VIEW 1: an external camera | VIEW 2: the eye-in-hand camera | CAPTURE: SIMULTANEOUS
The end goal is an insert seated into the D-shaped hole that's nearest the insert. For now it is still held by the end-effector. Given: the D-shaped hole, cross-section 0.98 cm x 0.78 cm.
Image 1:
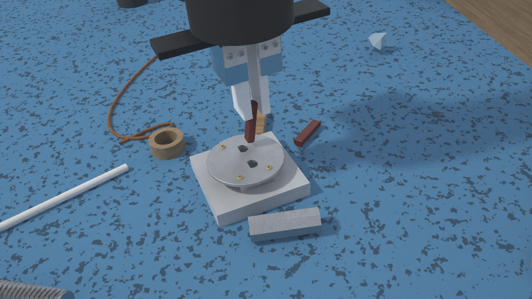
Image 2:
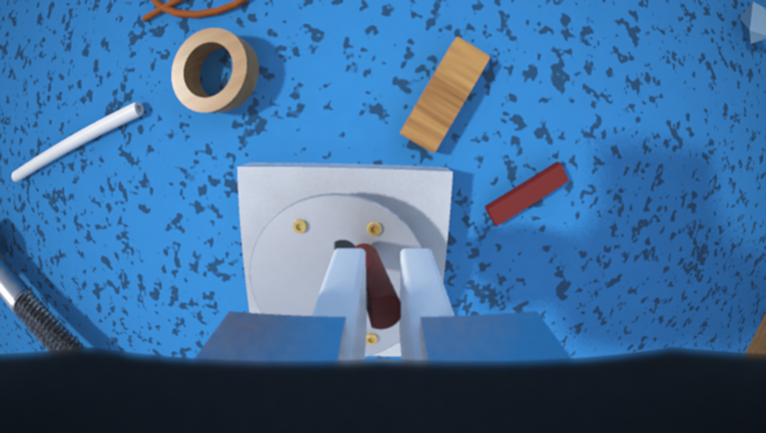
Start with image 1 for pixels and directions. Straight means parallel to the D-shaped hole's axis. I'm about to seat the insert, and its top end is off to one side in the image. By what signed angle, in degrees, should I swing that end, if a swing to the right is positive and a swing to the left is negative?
-10°

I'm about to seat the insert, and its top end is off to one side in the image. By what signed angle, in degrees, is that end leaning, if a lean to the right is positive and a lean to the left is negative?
10°

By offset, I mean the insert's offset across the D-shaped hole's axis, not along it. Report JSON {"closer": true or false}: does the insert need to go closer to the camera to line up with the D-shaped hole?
{"closer": true}

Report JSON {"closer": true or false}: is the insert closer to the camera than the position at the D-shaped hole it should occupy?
{"closer": false}

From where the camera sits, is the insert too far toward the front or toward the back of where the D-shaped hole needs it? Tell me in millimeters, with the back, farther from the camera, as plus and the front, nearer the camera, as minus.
+3 mm

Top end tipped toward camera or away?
away

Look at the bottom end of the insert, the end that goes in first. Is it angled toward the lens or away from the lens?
toward

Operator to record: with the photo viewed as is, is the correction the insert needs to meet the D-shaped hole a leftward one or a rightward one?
Leftward

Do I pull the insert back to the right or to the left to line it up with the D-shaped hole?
left

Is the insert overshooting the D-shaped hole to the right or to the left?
right
